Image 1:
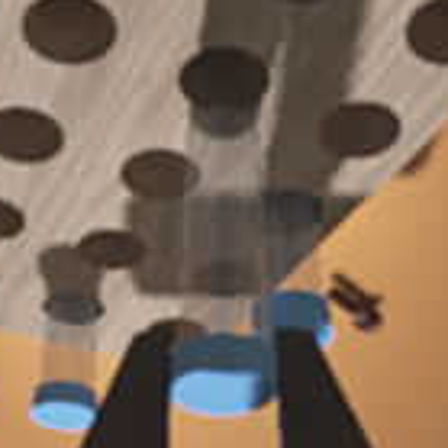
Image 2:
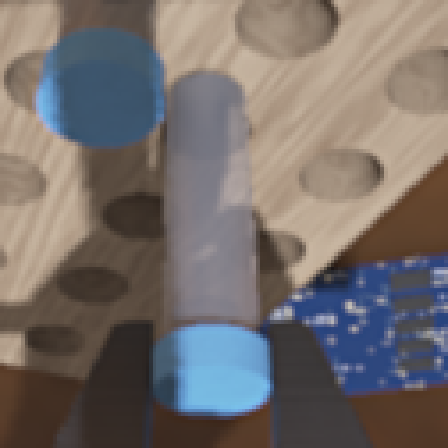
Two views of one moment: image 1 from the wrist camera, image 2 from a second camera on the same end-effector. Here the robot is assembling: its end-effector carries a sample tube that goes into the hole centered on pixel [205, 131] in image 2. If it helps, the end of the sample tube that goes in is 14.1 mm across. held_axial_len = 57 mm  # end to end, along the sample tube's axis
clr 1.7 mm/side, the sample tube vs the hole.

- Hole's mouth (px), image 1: (224, 81)
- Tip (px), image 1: (222, 128)
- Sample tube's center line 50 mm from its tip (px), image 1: (224, 352)
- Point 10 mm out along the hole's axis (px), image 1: (224, 118)
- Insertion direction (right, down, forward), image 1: [0.00, -0.87, 0.50]
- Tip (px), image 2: (206, 96)
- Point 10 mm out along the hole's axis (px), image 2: (206, 172)
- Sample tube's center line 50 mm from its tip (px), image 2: (211, 346)
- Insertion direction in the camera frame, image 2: [0.00, -0.87, 0.50]
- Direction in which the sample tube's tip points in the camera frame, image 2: [-0.01, -0.87, 0.49]
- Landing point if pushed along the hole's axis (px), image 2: (206, 89)
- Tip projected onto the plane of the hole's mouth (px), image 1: (222, 122)

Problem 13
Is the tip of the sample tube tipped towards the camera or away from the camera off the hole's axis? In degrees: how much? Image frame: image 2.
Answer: Towards, 0.4°

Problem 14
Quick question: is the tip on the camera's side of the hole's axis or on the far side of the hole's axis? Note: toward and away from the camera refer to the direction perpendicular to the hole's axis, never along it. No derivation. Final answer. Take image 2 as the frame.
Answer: Camera's side

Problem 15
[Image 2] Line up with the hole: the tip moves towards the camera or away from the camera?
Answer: Away

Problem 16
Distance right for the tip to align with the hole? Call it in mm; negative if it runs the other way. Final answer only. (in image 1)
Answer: 0
